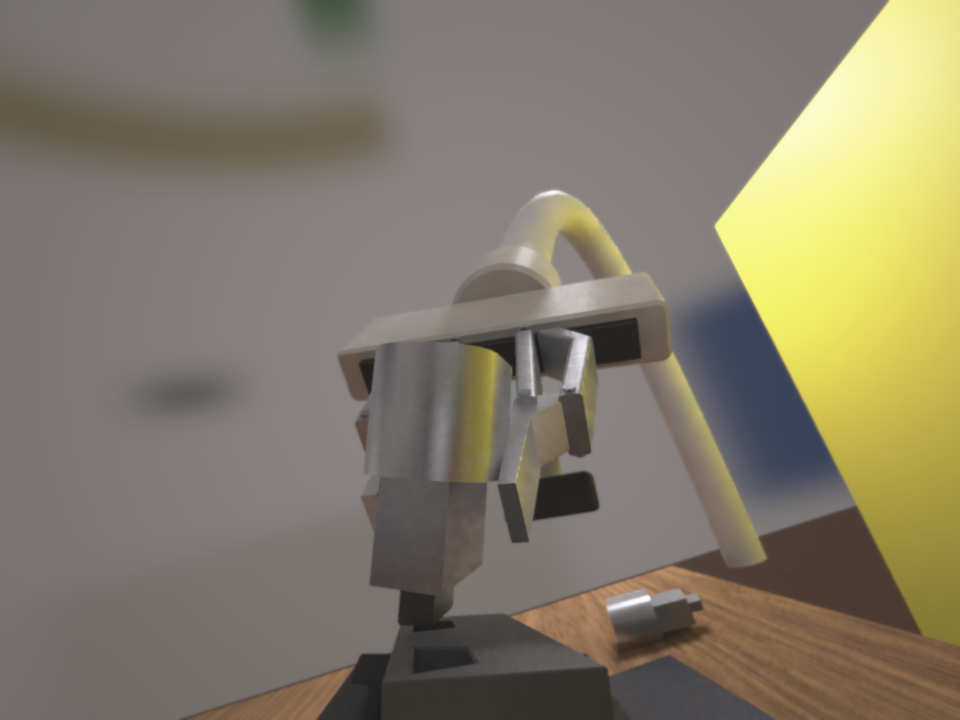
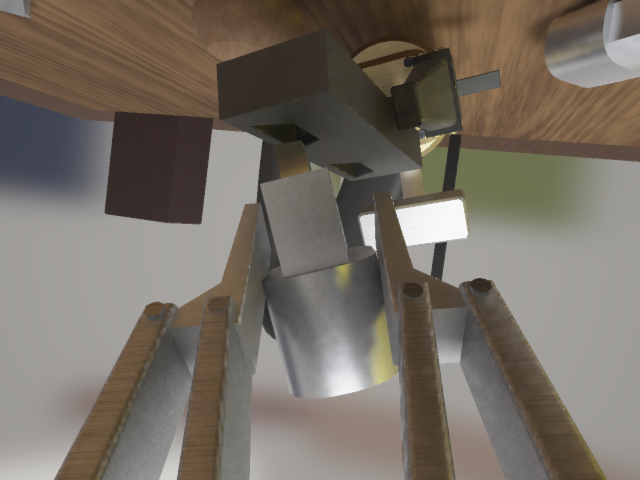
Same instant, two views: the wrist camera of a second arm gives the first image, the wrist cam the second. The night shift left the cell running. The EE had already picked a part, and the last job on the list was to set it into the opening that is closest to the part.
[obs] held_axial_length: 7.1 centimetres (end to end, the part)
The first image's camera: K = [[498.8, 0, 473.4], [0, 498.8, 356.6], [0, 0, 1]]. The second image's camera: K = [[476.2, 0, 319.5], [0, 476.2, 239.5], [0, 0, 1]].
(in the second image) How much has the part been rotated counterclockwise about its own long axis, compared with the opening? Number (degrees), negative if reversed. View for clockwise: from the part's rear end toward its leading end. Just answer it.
-21
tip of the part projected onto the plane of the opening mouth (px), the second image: (290,137)
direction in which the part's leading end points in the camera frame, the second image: [-0.24, -0.97, -0.06]
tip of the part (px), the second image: (291,146)
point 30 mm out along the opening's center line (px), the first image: (432,511)
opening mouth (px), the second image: (291,135)
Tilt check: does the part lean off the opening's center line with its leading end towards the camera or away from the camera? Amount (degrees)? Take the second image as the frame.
towards, 9°
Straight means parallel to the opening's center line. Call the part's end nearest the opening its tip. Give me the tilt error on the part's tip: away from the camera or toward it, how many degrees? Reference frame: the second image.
Toward the camera, 9°
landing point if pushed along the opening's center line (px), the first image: (429,625)
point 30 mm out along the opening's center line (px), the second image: (297,232)
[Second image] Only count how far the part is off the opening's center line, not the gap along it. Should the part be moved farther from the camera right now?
No
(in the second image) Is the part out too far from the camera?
Yes
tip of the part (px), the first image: (429,614)
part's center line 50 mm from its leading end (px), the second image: (329,300)
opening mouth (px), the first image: (433,624)
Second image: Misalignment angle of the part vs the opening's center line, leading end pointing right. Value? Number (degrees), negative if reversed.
-10
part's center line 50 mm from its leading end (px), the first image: (442,430)
